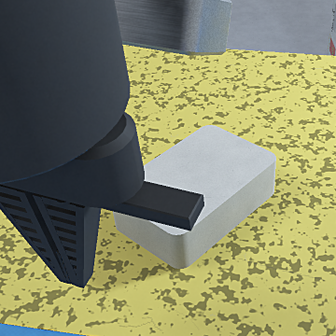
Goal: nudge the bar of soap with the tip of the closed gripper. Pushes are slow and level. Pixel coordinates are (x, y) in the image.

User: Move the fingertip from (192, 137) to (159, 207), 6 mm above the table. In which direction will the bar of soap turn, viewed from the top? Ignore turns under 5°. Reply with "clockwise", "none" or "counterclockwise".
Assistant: counterclockwise
